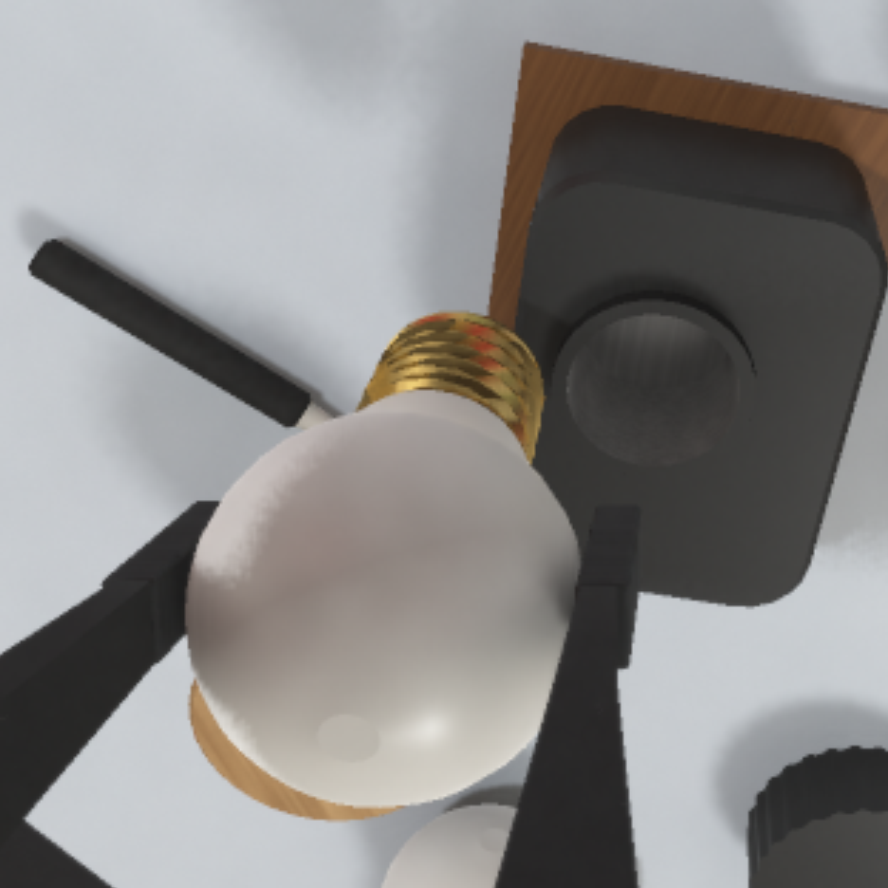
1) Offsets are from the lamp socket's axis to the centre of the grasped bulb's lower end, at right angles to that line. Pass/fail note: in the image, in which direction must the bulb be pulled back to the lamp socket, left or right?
Right
